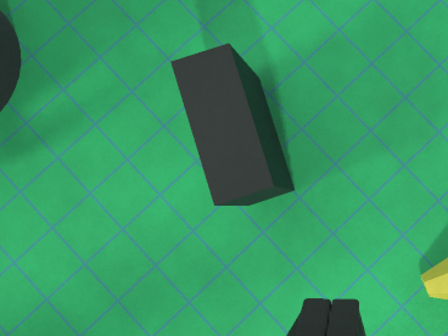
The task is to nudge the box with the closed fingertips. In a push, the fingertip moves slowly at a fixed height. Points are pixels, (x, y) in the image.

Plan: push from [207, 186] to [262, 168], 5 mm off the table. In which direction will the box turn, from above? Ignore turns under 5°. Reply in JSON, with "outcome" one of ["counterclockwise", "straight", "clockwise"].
{"outcome": "counterclockwise"}
